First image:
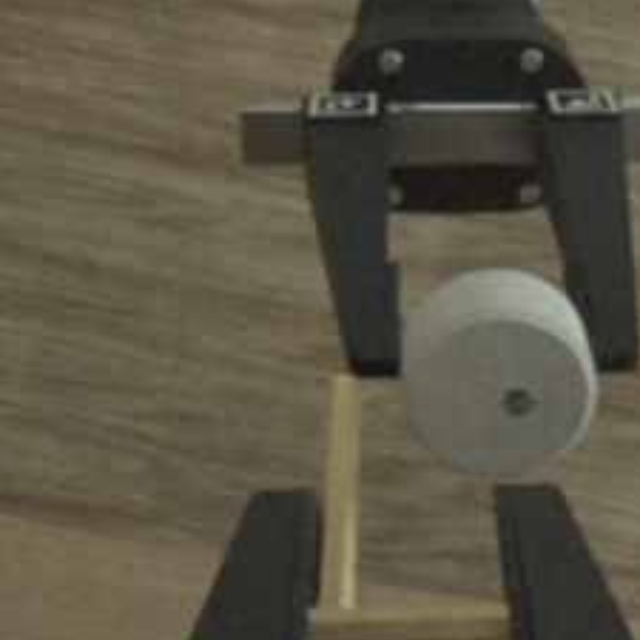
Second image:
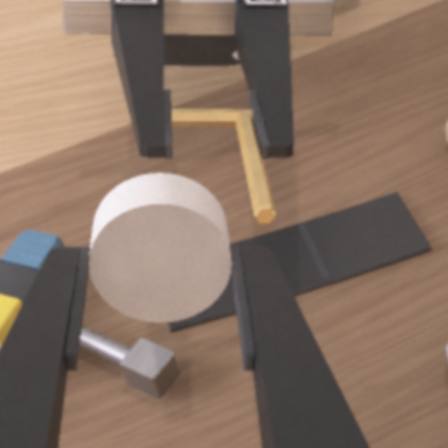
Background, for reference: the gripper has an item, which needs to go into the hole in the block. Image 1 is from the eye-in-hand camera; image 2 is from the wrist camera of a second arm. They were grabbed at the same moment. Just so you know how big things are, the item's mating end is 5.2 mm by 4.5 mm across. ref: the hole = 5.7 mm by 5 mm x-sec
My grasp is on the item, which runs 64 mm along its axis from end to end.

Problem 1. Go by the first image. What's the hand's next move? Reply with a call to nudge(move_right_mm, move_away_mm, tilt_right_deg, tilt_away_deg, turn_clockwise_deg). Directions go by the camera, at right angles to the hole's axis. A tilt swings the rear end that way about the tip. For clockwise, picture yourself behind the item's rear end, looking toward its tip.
nudge(27.2, 5.1, 0, -1, 1)
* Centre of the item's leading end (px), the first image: (344, 386)
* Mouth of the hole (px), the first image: (517, 403)
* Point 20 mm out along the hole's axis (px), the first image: (528, 469)
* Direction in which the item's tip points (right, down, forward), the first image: [-0.01, -0.34, 0.94]
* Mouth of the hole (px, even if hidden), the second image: (148, 231)
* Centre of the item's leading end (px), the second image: (265, 216)
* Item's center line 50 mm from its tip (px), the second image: (246, 132)
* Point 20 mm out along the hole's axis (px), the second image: (149, 192)
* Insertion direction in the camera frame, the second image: [0.00, 0.31, -0.95]
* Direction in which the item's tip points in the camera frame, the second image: [0.00, 0.29, -0.96]
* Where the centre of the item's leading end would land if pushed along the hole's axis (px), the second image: (265, 216)
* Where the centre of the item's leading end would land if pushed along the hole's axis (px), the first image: (344, 385)
